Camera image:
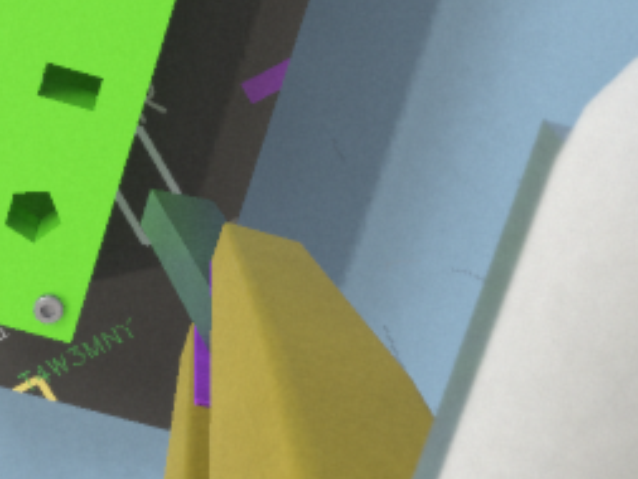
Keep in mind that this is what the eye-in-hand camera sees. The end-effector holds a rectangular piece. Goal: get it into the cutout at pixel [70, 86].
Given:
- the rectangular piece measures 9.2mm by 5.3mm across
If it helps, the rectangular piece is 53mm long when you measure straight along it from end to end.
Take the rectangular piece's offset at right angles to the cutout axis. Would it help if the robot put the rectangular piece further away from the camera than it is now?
No

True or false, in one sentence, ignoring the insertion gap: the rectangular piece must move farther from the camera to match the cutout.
False, it must not move farther from the camera.

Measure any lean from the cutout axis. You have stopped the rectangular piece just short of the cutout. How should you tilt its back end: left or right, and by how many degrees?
Left, 14.4°

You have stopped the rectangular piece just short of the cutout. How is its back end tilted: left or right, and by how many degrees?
Right, 14.4°

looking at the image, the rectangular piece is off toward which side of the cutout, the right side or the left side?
the right side

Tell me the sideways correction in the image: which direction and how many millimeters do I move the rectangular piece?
Left, 19.3 mm

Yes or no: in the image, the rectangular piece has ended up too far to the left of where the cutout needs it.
No
